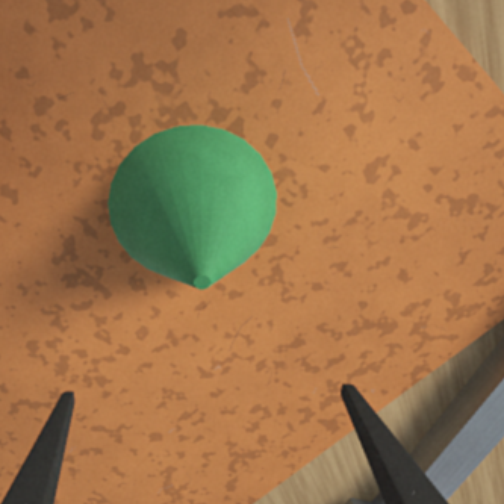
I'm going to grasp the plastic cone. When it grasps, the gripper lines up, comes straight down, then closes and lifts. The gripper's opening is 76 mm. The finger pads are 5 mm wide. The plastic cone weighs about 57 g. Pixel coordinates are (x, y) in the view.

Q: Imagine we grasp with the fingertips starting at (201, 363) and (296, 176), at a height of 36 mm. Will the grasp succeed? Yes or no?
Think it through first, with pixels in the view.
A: Way in: clear.
Between the pads: nothing. They close 3 mm to the side of it.
Answer: No
